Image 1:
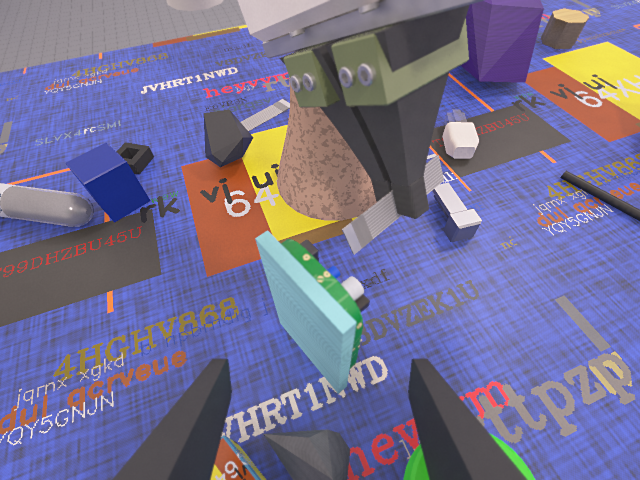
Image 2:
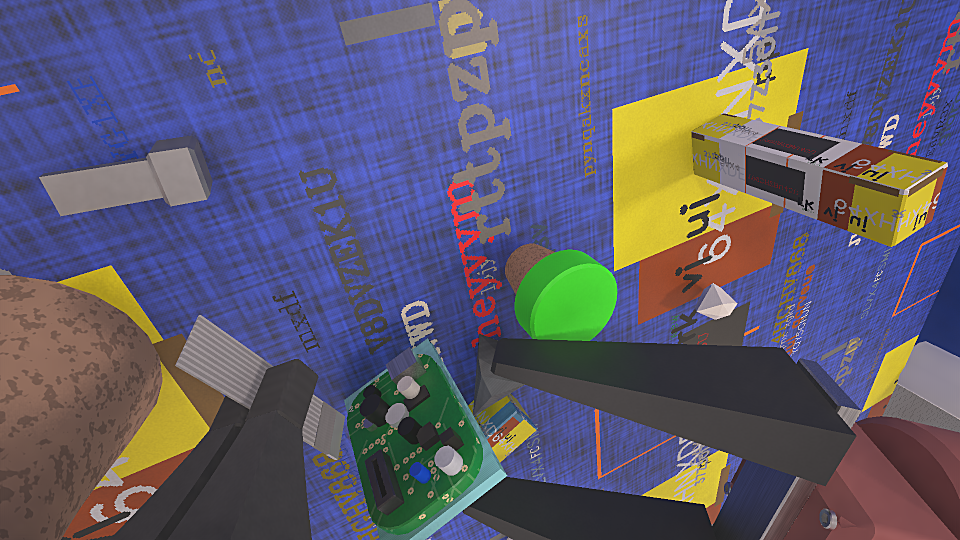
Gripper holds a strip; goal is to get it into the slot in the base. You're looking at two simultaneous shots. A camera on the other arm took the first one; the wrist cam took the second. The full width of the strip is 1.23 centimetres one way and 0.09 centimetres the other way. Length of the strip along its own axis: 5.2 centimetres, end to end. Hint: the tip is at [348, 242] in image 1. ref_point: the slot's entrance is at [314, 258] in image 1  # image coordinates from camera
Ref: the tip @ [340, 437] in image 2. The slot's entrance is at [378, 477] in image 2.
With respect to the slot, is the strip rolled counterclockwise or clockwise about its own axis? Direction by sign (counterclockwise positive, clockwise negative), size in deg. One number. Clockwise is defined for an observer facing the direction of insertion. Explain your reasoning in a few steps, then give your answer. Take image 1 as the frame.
Across its tip, its midline runs from [342, 229] to [353, 254]
Matched to the slot, that would run from [347, 233] to [348, 250]
So it's rolled about 26° clockwise
Answer: -26
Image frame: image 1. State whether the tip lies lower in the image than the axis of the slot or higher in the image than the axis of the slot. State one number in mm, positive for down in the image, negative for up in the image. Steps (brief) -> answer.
Tip at [348, 242], slot at [314, 258]
Gap along the axis ≈ 16.3 mm
Pushed straight in, it lands at [314, 266]
Its miss has a component of 6.7 px down in the image
Scale that way ≈ 2.87 px/mm
Offset = 6.7 / 2.87 = 2.3 mm
Answer: +2.3
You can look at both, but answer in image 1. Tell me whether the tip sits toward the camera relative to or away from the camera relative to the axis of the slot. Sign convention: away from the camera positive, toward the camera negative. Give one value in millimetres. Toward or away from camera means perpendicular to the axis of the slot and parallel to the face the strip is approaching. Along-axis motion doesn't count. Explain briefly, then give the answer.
Image 1: tip at [348, 242], slot at [314, 258]
Image 2: tip at [340, 437], slot at [378, 477]
Let g be the gap along the axis, d the offset away from image 1's camera, and s the offset downward in image 1
s ≈ 2.3 mm
In image 1 it looks 13.8 mm out along the axis: 0.95 g - 0.32 d = 13.8
In image 2 it looks 14.8 mm out along the axis: 0.7 g + 0.71 d = 14.8
Solving: g = 16.2 mm, d = 4.9 mm
Answer: +4.9
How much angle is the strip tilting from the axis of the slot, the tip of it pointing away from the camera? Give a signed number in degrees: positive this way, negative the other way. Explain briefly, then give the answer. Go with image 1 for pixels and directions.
Tip at [348, 242]
50 mm back along its center line: [437, 170]
If it were straight, that would be at [434, 179]
The difference has a component of 8.5 px toward the camera
At about 1.72 px/mm, that's 8.5 / 1.72 = 4.9 mm
Its tail end leans asin(4.9 / 50) = 6° that way, so its tip points away from the camera
Answer: +6
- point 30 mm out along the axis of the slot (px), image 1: [375, 214]
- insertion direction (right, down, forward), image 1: [-0.77, 0.53, -0.36]
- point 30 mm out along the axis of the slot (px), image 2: [310, 427]
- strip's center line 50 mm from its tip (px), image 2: [195, 344]
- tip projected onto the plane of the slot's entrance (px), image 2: [373, 462]
